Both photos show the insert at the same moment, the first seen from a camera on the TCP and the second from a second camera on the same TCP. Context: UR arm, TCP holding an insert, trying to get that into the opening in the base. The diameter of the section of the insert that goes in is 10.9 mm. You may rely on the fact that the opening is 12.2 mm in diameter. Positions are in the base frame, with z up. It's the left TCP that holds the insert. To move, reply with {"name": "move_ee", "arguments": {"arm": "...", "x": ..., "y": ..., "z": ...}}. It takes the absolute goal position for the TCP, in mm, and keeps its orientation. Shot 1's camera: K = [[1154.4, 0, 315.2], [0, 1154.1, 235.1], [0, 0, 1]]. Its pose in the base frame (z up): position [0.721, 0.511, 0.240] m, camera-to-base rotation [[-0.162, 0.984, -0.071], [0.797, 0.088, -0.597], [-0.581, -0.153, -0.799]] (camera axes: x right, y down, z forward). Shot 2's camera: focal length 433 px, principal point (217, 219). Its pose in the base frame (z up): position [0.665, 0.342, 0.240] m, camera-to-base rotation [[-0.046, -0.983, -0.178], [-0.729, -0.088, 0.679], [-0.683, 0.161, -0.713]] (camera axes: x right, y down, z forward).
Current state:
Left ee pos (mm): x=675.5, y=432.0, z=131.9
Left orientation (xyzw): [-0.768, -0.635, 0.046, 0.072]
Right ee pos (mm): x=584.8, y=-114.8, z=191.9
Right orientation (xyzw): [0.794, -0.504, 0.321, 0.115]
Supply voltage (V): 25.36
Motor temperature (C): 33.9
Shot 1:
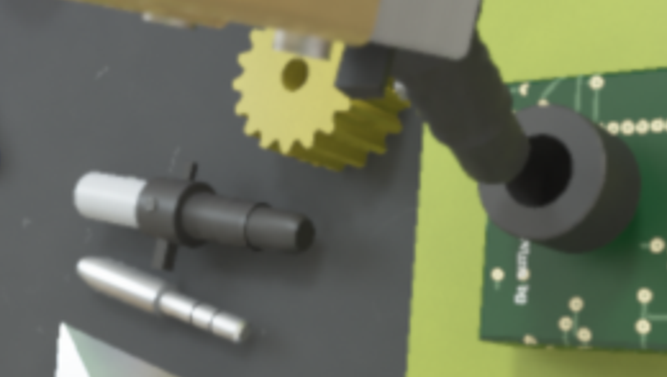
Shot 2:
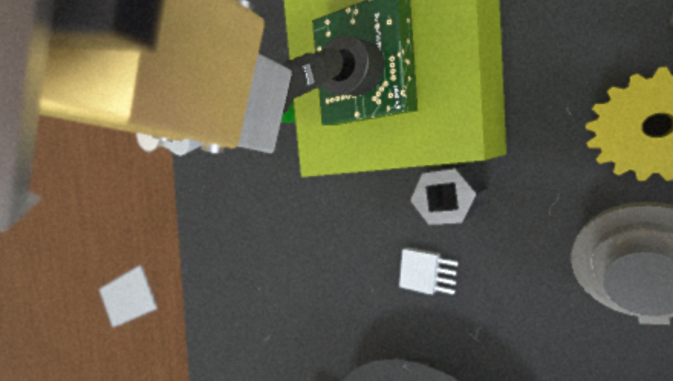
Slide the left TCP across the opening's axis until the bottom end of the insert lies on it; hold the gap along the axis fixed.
{"name": "move_ee", "arguments": {"arm": "left", "x": 675.0, "y": 433.9, "z": 131.9}}

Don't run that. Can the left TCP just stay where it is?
{"name": "move_ee", "arguments": {"arm": "left", "x": 675.5, "y": 432.0, "z": 131.9}}
